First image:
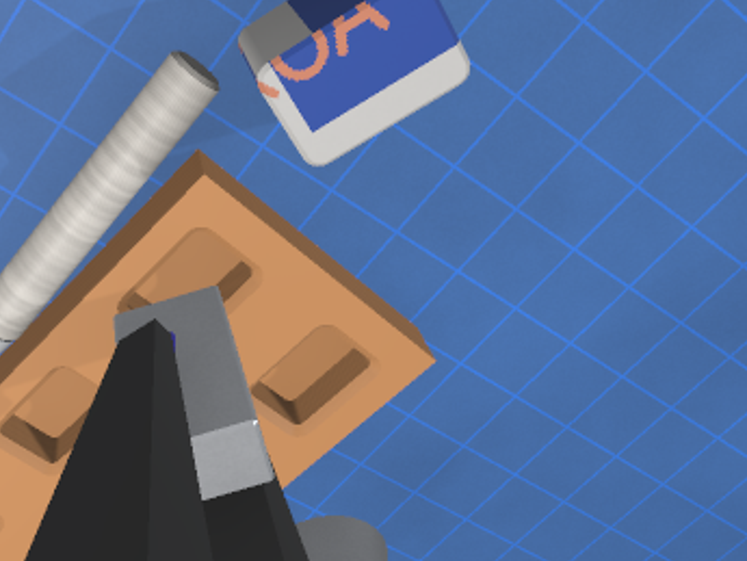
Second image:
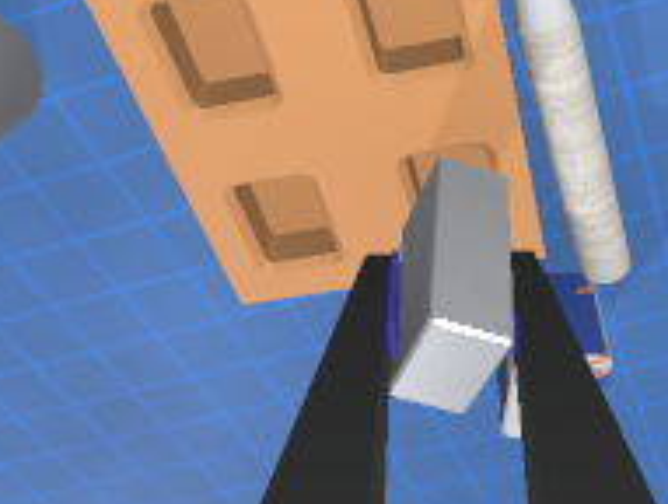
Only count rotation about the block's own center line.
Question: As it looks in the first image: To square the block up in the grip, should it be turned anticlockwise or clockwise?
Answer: Anticlockwise
